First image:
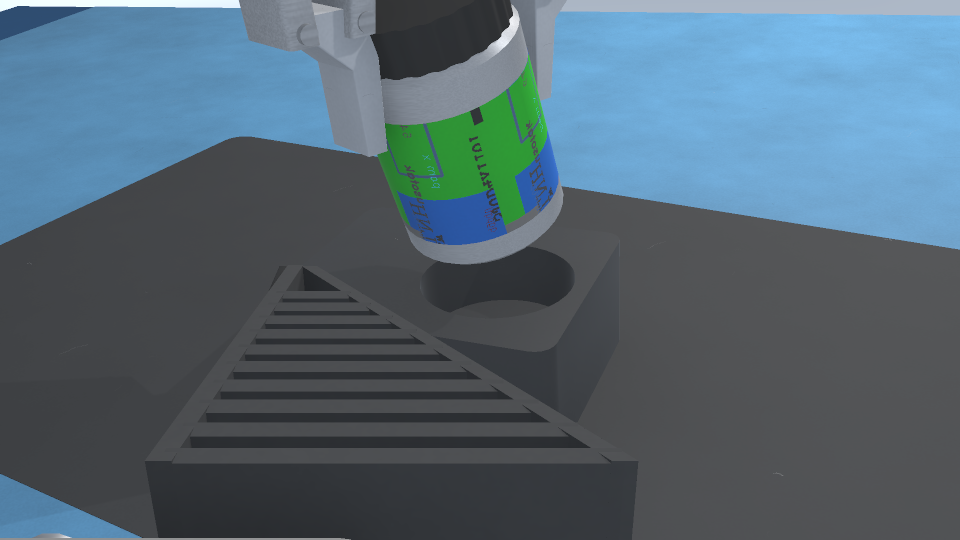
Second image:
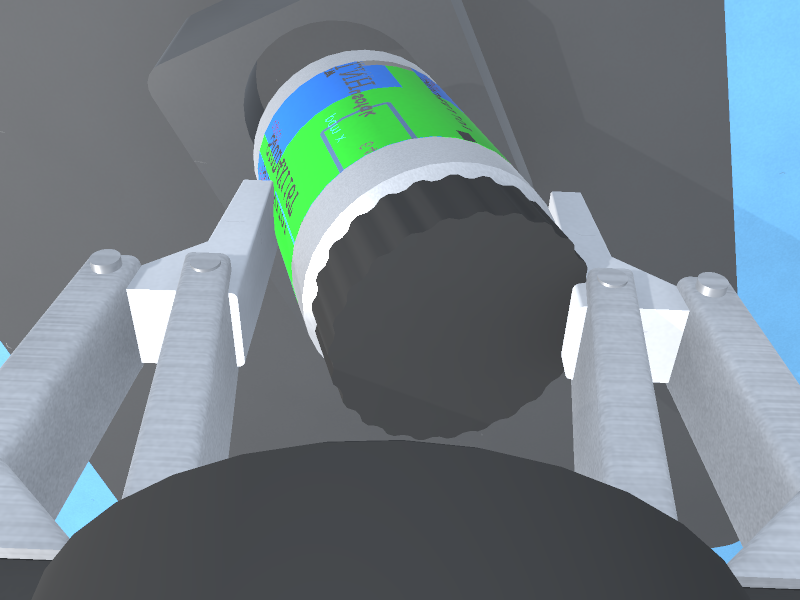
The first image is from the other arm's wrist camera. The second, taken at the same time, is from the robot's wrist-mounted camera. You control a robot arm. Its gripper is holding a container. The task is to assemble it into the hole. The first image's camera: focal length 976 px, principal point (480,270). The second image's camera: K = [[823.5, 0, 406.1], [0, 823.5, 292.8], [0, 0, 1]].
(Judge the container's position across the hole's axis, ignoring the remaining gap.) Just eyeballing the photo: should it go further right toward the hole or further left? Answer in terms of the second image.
It should go further left.
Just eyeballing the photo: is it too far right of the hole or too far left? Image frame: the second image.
It's too far right.
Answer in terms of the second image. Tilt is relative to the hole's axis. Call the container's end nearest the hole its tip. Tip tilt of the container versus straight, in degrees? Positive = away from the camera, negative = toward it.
+4°
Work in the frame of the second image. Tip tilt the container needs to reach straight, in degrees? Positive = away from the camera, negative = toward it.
-4°
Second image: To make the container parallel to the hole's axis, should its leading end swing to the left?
no
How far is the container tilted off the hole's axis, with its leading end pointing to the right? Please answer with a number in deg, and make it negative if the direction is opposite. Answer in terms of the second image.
-16
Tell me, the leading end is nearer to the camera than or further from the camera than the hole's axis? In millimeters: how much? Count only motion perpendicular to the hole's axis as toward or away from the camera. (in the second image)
nearer, 3 mm
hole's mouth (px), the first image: (497,278)
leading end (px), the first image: (486,215)
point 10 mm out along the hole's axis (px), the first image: (495,248)
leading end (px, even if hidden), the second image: (354,148)
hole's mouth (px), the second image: (338,115)
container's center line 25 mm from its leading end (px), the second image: (385,200)
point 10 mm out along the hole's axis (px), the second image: (336,132)
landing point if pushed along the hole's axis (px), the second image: (359,105)
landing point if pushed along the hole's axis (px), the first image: (491,288)
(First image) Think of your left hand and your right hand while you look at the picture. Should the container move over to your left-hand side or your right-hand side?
It should move over to the right-hand side.
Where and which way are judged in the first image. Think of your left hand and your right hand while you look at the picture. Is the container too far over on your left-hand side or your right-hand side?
It's too far over on the left-hand side.
